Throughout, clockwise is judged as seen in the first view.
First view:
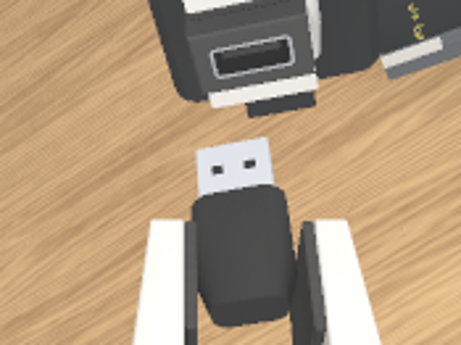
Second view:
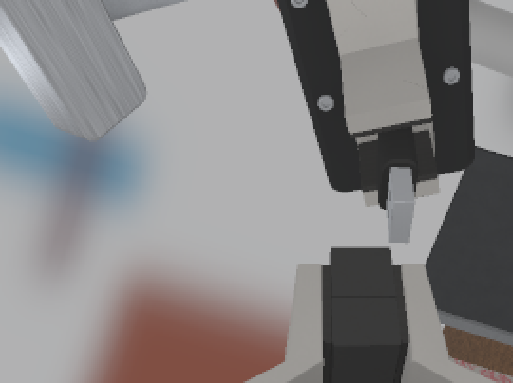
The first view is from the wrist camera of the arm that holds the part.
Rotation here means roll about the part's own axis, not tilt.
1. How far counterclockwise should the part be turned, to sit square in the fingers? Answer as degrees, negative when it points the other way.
-13
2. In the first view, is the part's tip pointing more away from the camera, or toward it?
Away
